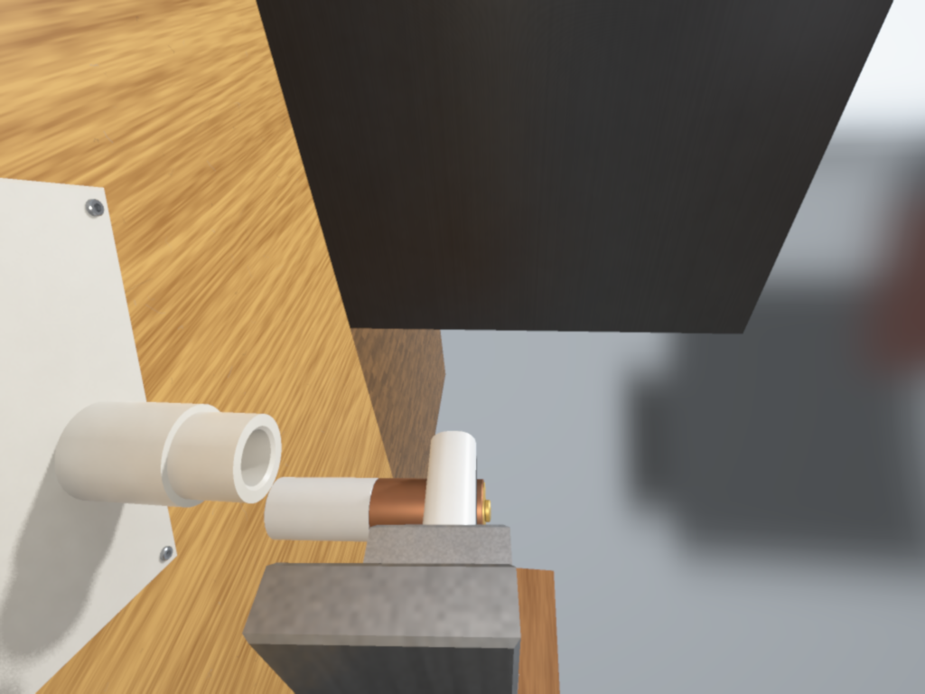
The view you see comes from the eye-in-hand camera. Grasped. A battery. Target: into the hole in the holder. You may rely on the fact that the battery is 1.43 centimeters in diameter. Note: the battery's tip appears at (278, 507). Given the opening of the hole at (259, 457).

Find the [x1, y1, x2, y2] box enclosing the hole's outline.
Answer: [243, 429, 273, 486]

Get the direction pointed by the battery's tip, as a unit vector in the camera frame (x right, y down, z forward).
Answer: [-0.99, 0.02, 0.10]

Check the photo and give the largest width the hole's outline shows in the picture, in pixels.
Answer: 58 px

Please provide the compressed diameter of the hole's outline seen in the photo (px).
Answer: 29 px

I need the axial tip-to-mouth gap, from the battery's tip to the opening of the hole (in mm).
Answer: 10 mm

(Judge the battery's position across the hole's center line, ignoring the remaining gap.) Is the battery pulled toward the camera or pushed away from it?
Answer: pulled

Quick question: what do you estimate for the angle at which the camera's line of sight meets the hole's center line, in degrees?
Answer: 61°

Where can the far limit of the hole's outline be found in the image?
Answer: (273, 459)

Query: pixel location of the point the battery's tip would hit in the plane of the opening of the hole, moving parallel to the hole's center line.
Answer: (237, 505)

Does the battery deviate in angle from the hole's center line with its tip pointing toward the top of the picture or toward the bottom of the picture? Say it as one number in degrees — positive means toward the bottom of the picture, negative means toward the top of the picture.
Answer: 3

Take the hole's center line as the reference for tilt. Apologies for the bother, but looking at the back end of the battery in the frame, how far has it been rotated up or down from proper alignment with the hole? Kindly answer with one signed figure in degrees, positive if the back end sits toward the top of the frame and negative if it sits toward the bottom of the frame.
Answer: +3°

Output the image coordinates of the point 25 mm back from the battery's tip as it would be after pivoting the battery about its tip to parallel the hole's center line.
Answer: (378, 514)

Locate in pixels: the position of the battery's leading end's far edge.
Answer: (291, 507)
